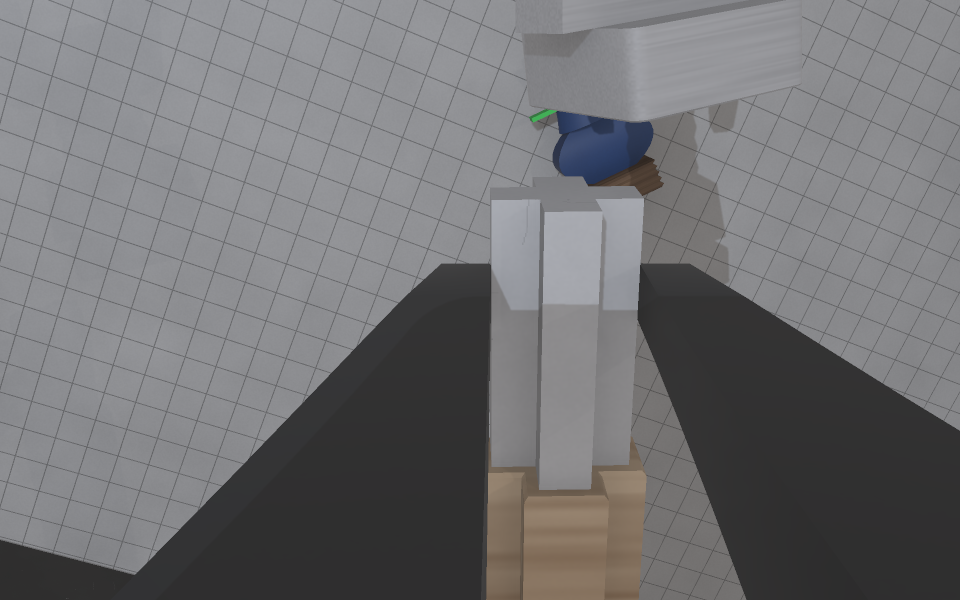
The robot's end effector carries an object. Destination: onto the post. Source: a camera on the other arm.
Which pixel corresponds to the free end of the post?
[564, 192]
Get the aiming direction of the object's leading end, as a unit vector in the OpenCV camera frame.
[0.13, 0.93, 0.35]
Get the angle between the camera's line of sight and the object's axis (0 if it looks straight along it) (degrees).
81 deg
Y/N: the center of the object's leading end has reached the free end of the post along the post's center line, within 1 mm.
no
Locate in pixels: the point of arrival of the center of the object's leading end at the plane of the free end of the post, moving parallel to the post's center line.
[655, 155]
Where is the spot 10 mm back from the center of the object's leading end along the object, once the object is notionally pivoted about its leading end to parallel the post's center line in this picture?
[663, 32]
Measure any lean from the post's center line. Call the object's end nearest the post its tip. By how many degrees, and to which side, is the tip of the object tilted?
7° to the right
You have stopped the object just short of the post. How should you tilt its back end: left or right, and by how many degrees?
Right, 7°
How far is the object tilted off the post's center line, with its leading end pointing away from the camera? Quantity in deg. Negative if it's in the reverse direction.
+2
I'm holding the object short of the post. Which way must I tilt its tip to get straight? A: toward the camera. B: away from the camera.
A
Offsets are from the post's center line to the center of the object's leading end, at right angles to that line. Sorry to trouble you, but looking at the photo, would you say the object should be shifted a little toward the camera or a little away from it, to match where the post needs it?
toward
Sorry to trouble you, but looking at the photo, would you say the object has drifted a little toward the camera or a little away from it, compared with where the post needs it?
away
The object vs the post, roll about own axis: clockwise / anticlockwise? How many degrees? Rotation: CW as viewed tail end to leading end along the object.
anticlockwise, 26 deg
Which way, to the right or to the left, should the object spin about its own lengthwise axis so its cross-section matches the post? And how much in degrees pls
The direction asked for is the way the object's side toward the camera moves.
left, 26 deg
